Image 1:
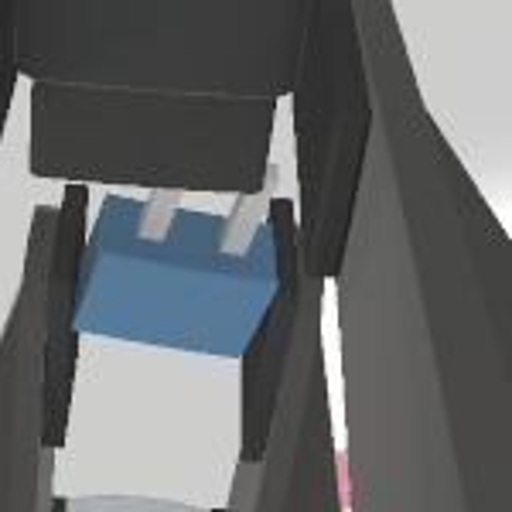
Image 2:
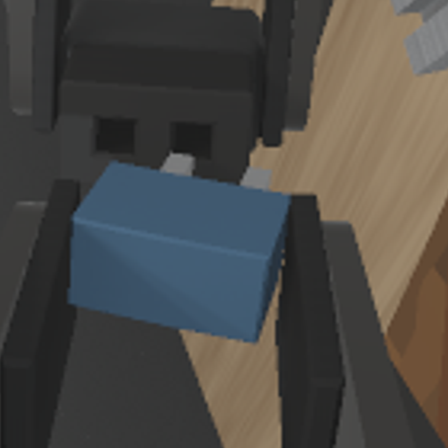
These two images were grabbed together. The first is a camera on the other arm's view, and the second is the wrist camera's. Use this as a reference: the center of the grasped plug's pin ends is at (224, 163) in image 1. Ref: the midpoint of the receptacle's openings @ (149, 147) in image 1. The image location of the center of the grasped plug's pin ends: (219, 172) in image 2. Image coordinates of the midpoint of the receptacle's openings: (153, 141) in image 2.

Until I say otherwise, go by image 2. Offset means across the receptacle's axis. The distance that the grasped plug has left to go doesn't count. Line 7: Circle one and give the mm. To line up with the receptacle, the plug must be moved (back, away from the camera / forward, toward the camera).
Forward, toward the camera, 1.7 mm

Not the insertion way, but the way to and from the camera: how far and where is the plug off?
1.7 mm too far from the camera

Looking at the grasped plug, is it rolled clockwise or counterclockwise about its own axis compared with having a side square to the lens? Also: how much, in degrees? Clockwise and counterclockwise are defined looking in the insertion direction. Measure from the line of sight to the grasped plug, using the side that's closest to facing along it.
counterclockwise, 17 degrees
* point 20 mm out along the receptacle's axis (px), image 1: (135, 293)
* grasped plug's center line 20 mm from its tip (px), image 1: (163, 299)
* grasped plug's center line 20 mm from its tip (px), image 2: (171, 268)
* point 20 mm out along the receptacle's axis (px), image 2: (141, 236)
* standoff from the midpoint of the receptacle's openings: 2.8 mm
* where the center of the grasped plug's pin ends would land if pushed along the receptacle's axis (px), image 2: (219, 160)
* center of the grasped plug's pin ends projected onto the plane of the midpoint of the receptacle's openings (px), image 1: (227, 140)
